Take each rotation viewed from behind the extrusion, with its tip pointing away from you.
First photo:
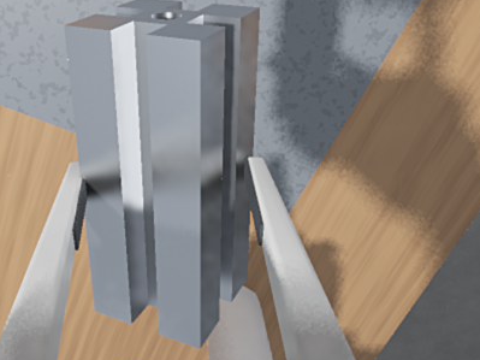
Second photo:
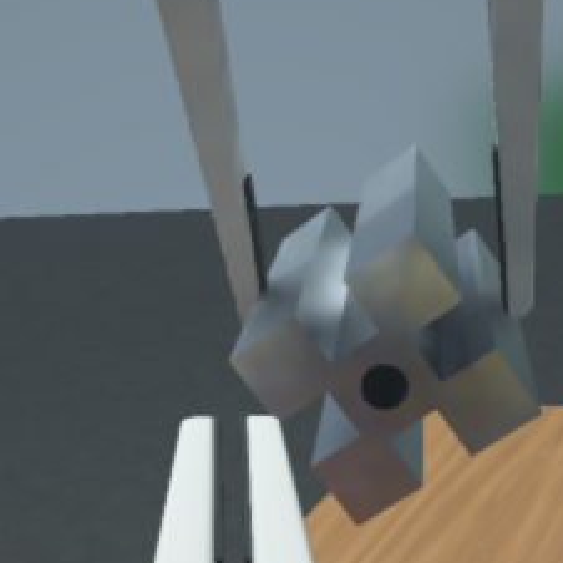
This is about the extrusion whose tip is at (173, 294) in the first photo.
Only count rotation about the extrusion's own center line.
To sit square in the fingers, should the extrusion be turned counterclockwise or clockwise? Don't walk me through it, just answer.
Counterclockwise
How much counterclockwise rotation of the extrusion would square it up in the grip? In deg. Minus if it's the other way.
29
